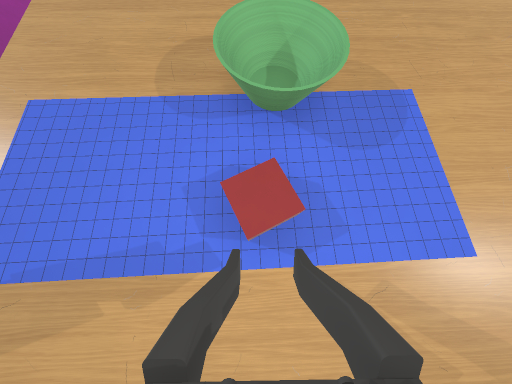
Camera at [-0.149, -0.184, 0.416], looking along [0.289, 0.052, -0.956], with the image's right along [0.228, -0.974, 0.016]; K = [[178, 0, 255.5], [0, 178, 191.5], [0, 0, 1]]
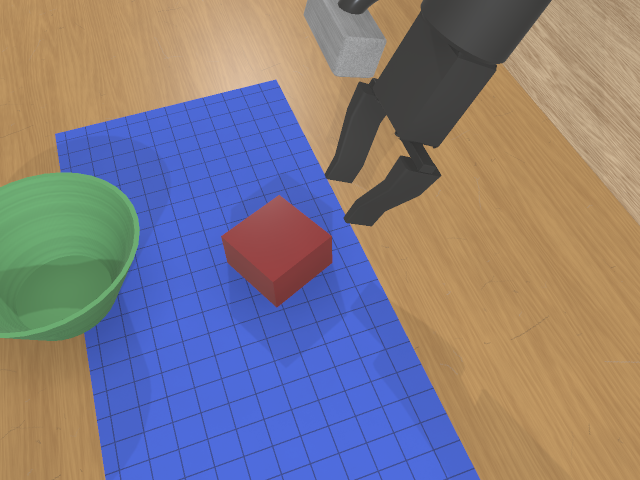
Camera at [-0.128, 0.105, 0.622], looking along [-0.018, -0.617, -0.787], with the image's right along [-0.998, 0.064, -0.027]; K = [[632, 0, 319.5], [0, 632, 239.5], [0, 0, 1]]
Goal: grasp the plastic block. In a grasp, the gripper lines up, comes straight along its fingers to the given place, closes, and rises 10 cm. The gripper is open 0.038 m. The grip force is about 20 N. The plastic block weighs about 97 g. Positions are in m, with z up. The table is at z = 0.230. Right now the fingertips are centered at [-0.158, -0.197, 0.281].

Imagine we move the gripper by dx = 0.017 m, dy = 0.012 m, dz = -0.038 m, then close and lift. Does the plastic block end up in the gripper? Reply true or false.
false

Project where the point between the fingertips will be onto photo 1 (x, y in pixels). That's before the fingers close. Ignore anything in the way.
[255, 237]

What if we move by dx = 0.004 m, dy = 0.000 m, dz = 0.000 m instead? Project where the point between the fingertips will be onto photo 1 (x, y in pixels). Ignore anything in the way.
[268, 258]

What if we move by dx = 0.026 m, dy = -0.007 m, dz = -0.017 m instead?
[280, 231]

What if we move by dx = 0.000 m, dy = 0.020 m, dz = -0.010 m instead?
[241, 256]
